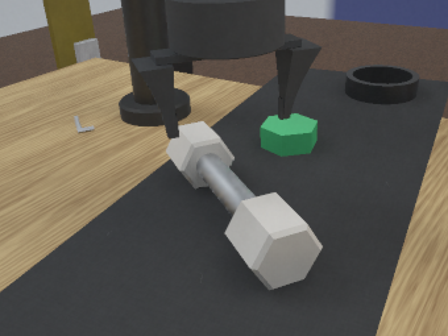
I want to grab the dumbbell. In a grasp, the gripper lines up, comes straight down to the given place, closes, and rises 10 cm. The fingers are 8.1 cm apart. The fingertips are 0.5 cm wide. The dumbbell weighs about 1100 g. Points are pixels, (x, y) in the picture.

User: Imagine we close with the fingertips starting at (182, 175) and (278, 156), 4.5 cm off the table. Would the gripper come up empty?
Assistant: Yes
